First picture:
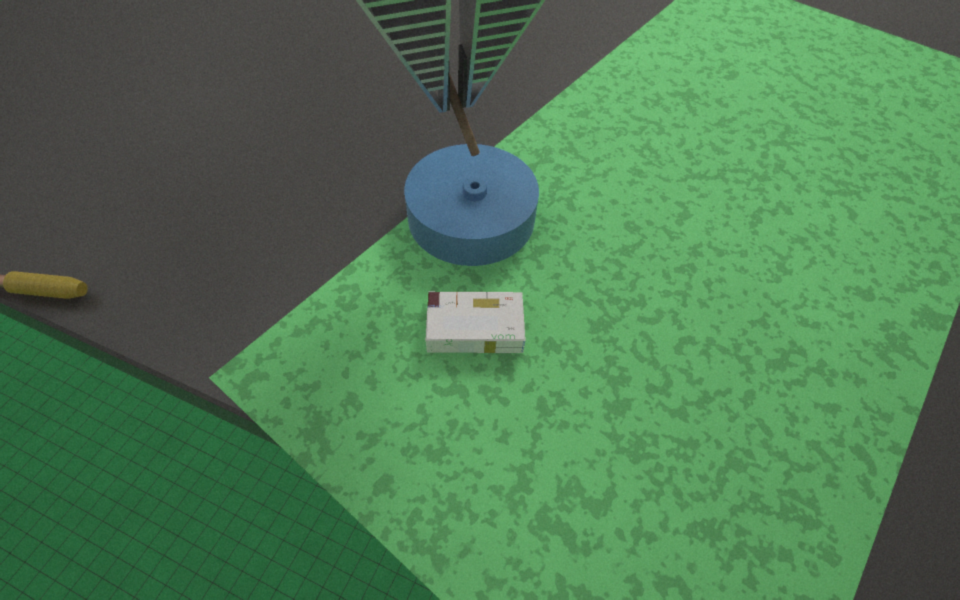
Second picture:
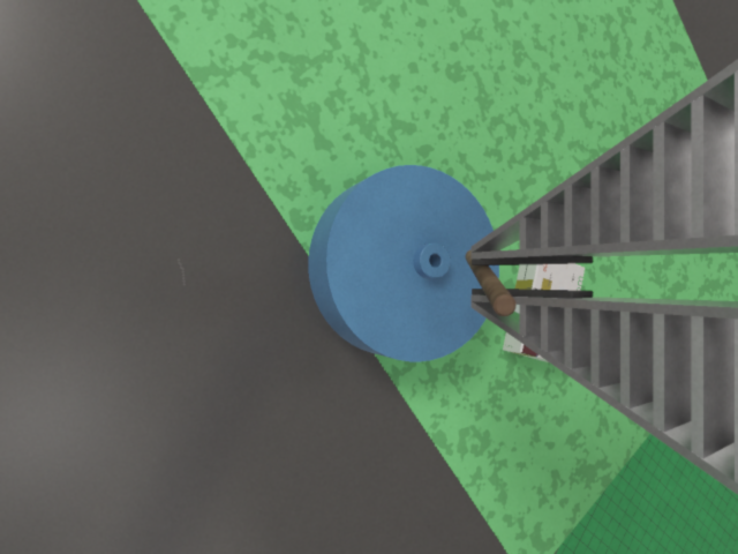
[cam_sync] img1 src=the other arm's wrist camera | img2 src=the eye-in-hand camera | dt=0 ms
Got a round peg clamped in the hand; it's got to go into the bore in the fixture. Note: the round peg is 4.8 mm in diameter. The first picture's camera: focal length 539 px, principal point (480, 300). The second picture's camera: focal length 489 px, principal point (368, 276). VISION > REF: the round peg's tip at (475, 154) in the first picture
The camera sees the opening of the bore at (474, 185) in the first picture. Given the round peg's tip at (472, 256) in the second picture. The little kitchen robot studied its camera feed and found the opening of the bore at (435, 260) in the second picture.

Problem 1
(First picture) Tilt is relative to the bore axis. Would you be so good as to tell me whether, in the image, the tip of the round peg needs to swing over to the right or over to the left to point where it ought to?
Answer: It needs to swing 22.3° over to the left.
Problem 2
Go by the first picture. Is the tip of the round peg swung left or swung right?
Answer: It's swung right.
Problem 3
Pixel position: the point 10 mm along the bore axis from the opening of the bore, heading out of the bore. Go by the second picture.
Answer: (450, 258)
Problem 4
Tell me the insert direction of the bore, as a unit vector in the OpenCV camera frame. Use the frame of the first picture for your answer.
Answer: [-0.02, 0.57, 0.82]
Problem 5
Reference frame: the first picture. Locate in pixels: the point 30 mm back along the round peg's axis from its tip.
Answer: (453, 96)
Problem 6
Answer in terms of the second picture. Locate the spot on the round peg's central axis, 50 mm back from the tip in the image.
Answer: (498, 296)
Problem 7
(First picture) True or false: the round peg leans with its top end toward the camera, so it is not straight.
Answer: False
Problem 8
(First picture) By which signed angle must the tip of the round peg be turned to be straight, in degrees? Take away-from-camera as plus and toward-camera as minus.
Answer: +23.6°
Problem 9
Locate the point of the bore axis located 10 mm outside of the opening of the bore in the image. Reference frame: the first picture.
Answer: (475, 171)
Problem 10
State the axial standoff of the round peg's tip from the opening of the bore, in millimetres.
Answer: 21.5 mm
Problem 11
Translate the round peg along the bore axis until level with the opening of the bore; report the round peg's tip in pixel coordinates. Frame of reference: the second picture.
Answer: (437, 260)
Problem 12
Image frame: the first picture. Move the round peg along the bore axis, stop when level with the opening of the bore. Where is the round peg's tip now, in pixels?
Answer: (475, 186)
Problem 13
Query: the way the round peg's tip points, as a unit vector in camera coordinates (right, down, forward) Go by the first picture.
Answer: [0.36, 0.79, 0.49]
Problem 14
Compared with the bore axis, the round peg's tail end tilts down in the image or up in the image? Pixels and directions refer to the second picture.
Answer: down
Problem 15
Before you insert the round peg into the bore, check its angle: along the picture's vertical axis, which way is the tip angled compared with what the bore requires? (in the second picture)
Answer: Up
